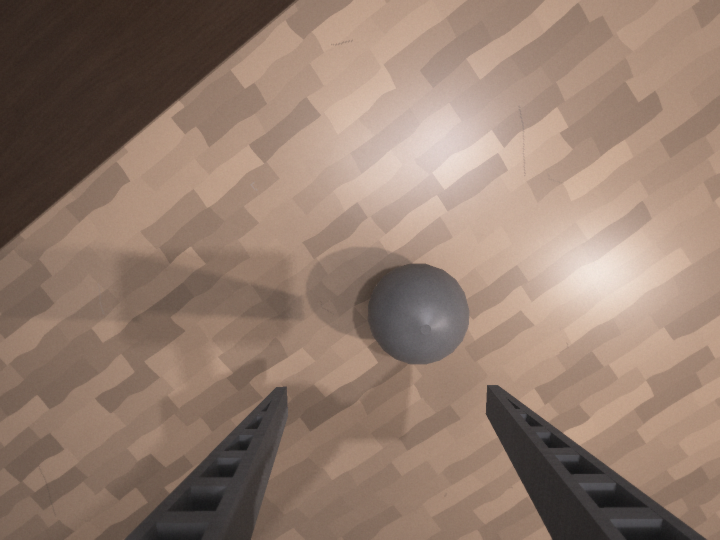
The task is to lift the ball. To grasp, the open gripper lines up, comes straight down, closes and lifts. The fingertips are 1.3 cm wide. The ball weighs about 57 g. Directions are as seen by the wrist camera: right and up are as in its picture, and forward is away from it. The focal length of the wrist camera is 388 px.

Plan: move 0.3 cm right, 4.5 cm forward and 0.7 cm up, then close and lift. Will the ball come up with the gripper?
No

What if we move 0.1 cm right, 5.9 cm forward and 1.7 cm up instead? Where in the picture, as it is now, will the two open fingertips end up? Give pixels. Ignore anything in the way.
[308, 335] and [453, 334]

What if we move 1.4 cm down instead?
[287, 435] and [486, 433]

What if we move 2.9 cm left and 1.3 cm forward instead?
[228, 391] and [411, 389]

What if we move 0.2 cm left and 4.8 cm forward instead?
[301, 370] and [453, 369]

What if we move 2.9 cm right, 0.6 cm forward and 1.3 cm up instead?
[357, 367] and [549, 365]

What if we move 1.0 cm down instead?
[287, 424] and [486, 423]

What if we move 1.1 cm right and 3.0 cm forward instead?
[321, 380] and [488, 378]
